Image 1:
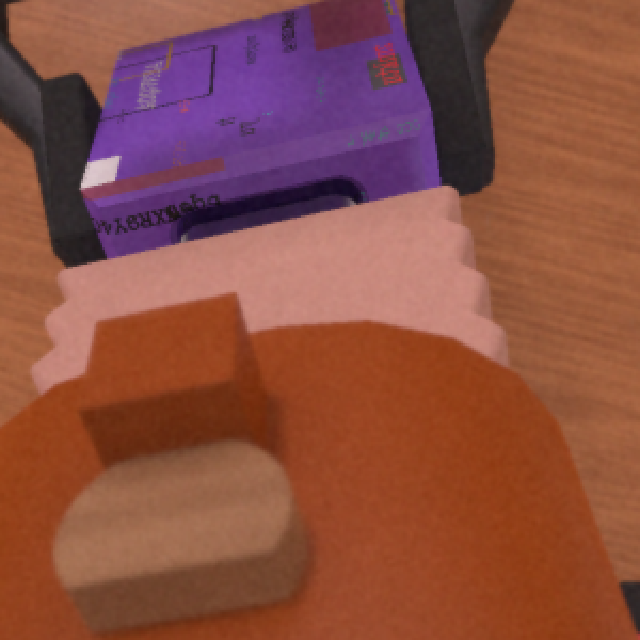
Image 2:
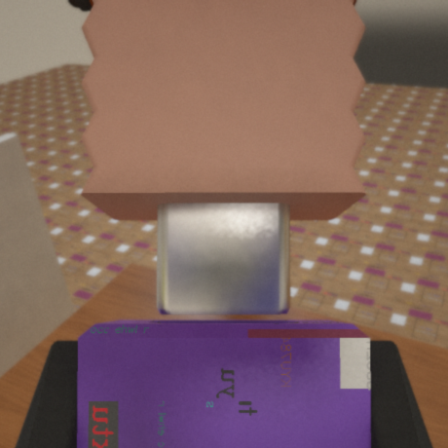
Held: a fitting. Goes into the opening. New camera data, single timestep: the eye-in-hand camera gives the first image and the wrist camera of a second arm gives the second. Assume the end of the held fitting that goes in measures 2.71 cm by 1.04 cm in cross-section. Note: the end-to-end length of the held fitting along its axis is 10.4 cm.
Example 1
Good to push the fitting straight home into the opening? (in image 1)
Yes. It's lined up and straight, so guide it straight in.
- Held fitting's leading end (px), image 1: (272, 239)
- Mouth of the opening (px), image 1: (272, 234)
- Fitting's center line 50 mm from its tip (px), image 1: (279, 455)
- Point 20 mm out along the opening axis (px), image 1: (274, 305)
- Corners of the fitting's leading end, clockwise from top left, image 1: (180, 228), (350, 190), (362, 250), (199, 284)
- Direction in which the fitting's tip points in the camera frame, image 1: [-0.04, -0.68, 0.74]
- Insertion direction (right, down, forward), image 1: [-0.03, -0.68, 0.74]
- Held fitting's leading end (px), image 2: (223, 313)
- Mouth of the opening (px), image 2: (223, 321)
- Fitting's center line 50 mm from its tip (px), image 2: (223, 75)
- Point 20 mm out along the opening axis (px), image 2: (223, 225)
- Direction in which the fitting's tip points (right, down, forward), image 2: [0.00, 1.00, -0.02]
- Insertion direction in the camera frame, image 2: [0.00, 1.00, -0.02]
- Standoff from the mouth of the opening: 2 mm
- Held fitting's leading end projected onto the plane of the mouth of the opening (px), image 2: (223, 321)
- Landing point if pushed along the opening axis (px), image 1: (272, 234)
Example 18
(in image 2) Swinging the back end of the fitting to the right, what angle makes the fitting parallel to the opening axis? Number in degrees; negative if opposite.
0
